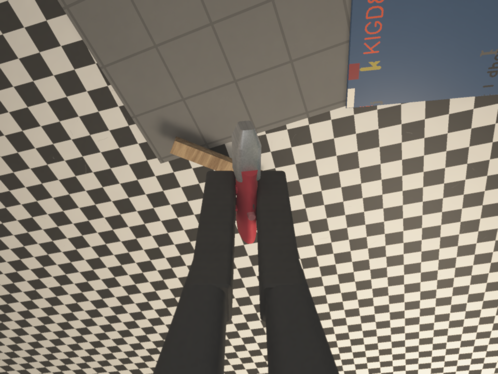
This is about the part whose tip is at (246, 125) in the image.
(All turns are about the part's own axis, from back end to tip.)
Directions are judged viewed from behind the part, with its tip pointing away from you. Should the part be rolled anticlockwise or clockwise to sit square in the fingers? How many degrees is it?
Anticlockwise, 11°
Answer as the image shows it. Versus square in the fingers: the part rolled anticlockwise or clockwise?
Anticlockwise
